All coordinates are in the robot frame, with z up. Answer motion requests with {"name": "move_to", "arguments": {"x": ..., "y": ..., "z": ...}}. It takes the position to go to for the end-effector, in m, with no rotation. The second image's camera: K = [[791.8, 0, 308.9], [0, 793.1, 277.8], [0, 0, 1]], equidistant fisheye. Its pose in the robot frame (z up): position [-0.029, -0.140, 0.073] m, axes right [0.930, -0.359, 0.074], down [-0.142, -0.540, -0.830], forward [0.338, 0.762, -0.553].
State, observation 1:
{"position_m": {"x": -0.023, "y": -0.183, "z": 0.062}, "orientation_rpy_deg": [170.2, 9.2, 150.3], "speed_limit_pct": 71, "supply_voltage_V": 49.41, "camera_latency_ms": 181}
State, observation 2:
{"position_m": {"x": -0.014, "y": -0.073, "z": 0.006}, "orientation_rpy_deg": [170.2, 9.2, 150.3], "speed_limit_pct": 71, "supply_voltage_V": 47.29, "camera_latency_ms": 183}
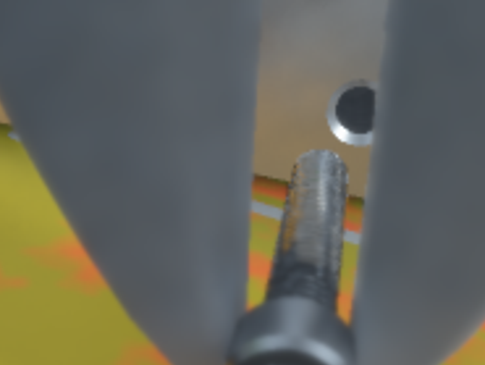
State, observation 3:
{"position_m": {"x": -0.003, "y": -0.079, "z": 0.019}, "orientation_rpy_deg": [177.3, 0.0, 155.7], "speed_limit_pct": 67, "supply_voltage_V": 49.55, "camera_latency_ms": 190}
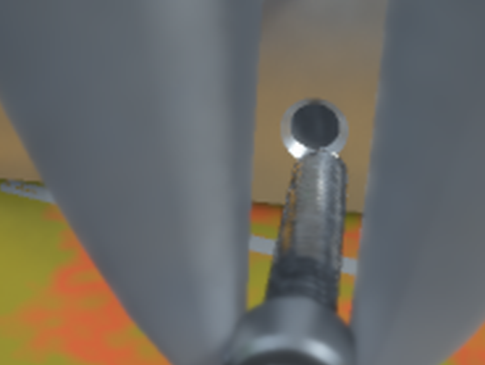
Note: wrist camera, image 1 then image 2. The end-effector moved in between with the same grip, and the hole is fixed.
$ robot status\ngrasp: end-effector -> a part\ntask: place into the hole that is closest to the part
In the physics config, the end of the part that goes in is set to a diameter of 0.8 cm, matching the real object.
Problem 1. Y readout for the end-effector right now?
-0.079 m
